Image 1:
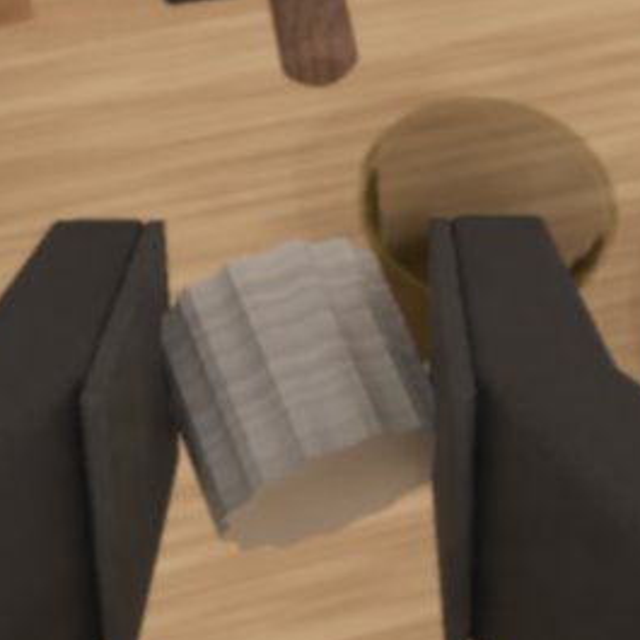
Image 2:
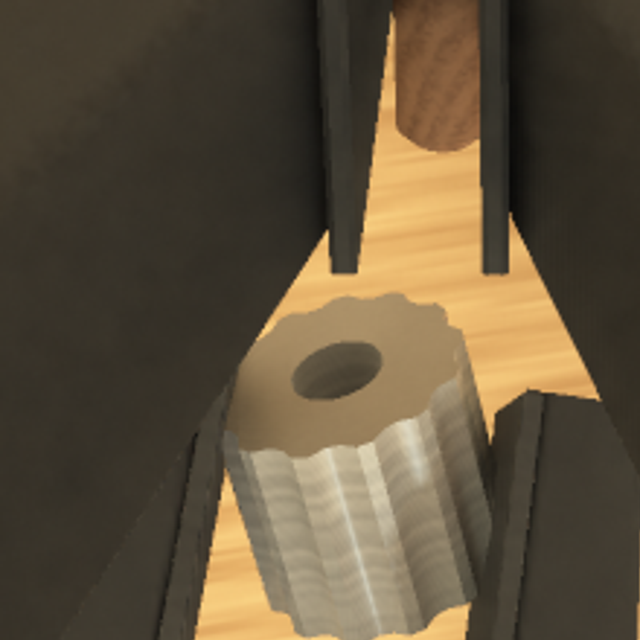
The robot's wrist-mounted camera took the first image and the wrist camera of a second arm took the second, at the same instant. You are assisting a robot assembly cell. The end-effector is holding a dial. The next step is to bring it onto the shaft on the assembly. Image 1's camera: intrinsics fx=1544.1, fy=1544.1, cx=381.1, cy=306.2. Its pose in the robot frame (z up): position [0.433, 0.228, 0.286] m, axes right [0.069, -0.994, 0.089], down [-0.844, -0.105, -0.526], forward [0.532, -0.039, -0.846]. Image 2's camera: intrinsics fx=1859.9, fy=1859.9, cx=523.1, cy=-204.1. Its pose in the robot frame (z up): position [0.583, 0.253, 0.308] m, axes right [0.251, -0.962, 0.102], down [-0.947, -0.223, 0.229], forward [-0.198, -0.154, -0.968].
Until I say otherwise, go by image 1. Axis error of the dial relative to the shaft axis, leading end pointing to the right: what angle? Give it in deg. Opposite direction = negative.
-11.6
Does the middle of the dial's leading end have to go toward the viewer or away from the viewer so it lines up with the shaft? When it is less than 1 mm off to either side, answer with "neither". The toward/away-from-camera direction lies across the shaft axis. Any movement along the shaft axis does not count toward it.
toward
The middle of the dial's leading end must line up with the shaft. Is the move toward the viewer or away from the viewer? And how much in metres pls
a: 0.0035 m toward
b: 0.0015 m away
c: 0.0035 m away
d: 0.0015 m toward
d
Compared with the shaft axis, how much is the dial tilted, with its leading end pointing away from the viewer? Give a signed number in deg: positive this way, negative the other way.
-1.4
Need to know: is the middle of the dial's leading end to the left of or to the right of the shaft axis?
left
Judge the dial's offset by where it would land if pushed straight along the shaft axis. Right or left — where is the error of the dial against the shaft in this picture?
Left
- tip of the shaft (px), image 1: [322, 71]
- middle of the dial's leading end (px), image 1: [263, 307]
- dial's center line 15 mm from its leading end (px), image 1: [325, 456]
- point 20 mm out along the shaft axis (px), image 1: [360, 257]
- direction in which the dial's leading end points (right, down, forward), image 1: [-0.38, -0.84, 0.40]
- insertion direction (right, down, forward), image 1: [-0.19, -0.88, 0.44]
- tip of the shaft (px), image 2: [443, 137]
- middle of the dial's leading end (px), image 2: [337, 370]
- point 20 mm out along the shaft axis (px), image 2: [447, 359]
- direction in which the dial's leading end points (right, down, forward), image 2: [-0.20, -0.93, -0.31]
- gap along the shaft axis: 0.0223 m
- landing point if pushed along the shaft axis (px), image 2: [328, 125]
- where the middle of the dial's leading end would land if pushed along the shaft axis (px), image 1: [227, 98]
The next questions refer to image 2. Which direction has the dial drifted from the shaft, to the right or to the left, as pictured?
It has drifted to the left.
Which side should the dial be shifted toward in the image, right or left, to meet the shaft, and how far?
Right, 8.9 mm
